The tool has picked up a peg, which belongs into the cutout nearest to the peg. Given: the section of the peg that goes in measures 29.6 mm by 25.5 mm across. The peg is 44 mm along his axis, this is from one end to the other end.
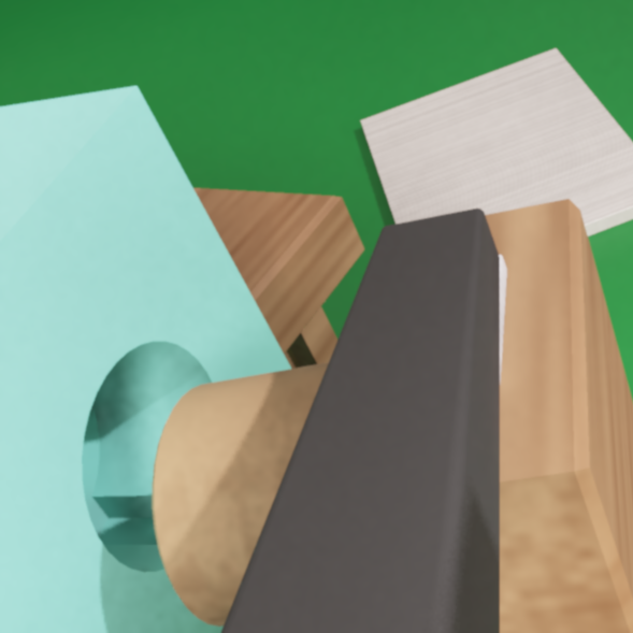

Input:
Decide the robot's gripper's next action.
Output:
Tilt the peg's tail end 7° down in the image and 5° toward the camera, pivoting on its tip. Move the peg 5.4 mm up in the image and 4.8 mm away from the camera. Then guide it straight in.
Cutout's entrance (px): [161, 453]
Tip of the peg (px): [215, 501]
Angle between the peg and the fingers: 90°
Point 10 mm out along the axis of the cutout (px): [236, 451]
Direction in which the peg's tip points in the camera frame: [-0.97, 0.18, 0.18]
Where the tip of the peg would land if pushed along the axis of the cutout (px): [131, 503]
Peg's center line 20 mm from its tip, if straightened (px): [384, 499]
